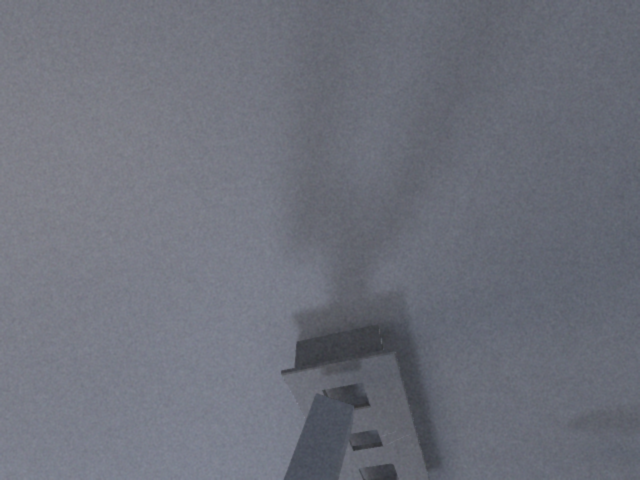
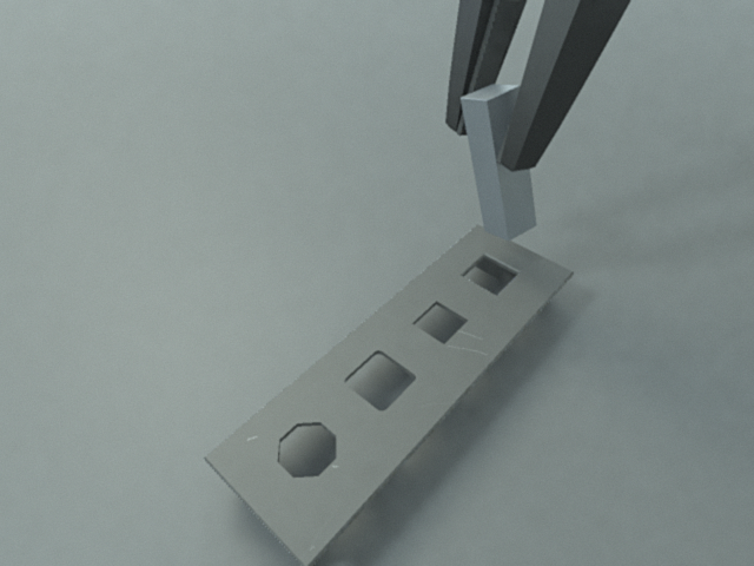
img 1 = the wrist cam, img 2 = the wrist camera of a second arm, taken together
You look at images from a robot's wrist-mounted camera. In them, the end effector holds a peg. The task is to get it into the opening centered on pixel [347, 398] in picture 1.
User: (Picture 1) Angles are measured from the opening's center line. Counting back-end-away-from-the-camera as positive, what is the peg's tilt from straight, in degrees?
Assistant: 3 degrees
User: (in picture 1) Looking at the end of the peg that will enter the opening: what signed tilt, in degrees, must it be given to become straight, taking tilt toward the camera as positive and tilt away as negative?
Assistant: -3°
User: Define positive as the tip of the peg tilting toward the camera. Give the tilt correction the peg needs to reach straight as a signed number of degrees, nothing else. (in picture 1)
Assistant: -3
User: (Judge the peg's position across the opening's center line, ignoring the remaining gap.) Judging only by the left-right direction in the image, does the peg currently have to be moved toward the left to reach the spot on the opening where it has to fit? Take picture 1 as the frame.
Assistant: No
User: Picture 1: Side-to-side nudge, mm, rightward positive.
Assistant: 4.0 mm
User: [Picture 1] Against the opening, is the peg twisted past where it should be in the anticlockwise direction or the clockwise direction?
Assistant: clockwise
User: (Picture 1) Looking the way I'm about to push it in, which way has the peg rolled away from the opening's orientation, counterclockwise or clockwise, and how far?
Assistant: Clockwise, 17°.
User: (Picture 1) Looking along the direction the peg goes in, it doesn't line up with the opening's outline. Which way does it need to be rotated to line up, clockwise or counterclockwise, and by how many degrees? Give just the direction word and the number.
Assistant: counterclockwise 17
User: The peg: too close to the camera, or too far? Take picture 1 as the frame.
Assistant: Too close
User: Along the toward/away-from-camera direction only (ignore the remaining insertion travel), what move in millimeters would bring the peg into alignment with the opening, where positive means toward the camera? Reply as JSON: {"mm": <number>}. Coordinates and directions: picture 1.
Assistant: {"mm": -10.2}
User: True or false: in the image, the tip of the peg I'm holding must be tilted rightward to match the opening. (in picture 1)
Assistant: False
